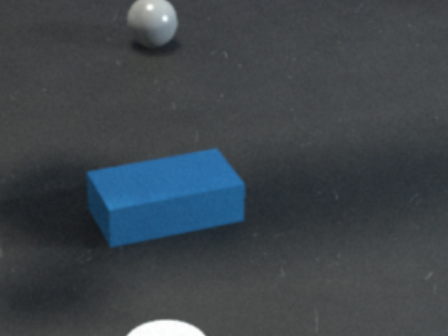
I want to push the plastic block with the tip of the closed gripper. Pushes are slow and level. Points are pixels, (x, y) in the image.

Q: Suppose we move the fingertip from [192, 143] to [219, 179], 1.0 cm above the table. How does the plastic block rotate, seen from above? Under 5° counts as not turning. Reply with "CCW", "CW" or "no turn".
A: CW
